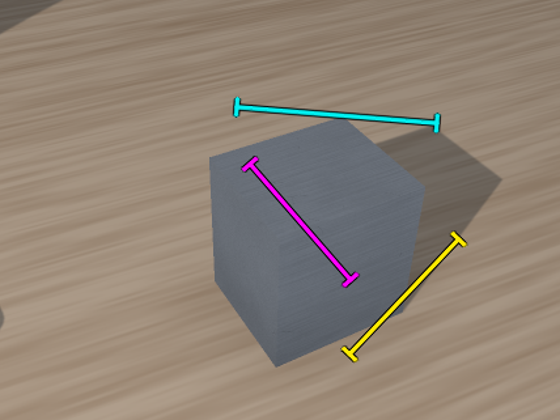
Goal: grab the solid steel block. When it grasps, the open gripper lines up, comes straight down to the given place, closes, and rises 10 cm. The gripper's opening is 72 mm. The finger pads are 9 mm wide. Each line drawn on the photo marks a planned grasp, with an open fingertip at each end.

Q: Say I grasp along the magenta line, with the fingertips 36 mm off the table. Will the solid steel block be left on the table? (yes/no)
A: no
